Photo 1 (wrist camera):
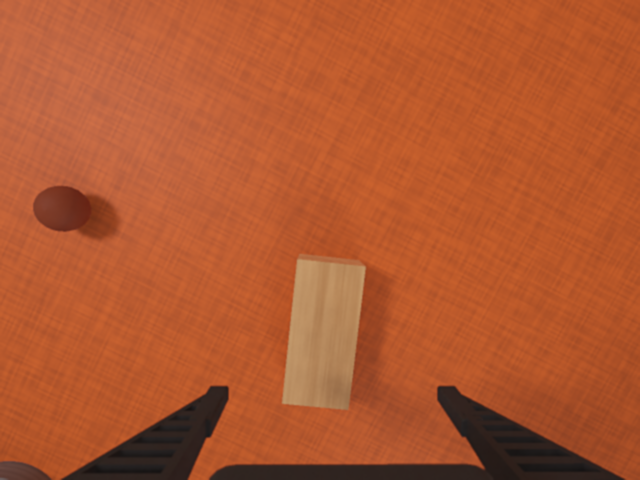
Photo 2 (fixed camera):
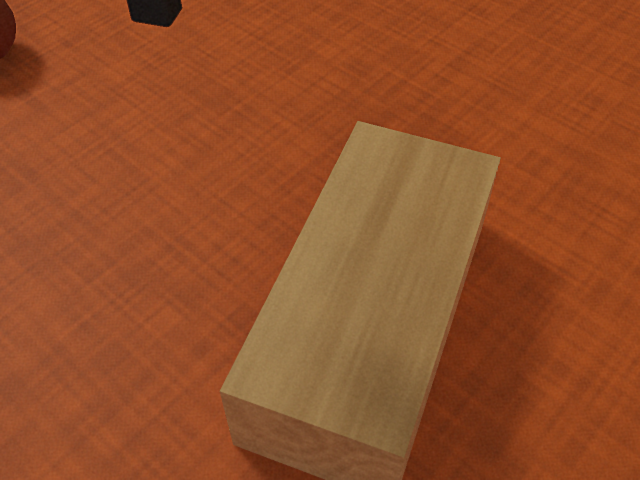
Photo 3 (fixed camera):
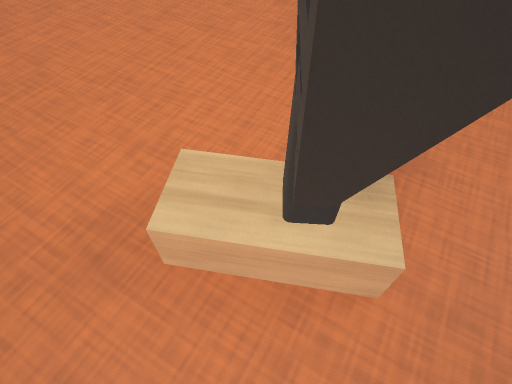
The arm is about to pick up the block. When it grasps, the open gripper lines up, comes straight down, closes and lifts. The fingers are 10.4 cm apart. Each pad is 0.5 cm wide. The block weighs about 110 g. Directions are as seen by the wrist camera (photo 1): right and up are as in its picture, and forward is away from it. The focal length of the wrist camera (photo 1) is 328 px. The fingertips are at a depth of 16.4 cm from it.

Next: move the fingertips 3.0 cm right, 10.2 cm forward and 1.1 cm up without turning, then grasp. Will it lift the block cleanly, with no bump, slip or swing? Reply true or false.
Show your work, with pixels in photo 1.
Open fingertips: (301, 320) and (429, 321)
Their height above the table: 0.8 cm
Way in: a finger hits the block at (289, 337).
Answer: false

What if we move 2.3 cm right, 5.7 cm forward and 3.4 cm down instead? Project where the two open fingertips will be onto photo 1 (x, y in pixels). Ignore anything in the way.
(287, 403) and (441, 403)

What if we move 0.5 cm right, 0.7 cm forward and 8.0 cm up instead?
(242, 231) and (441, 233)
